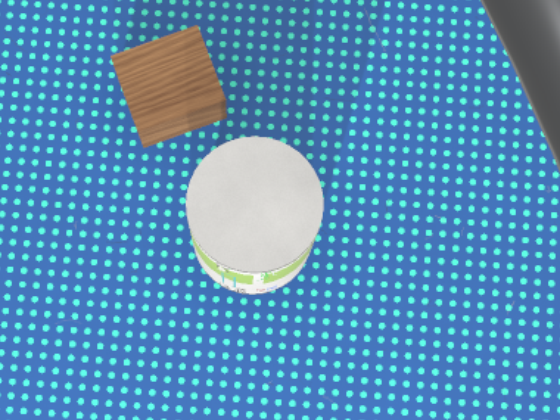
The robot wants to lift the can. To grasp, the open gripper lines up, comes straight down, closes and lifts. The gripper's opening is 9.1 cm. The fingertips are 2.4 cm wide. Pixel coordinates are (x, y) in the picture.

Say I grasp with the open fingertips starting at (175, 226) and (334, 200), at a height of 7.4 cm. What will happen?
It's held firmly, and lifts cleanly.
